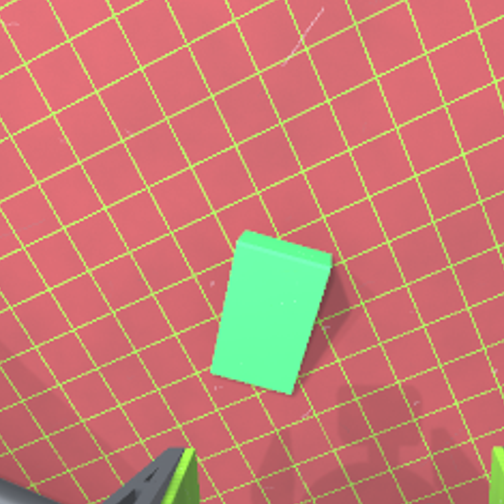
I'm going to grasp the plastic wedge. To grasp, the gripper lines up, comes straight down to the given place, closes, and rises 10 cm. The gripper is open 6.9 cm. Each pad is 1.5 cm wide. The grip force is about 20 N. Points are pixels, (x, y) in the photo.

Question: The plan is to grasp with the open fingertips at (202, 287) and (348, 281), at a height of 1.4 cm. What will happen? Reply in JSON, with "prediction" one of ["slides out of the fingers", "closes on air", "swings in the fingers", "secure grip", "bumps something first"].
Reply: {"prediction": "secure grip"}
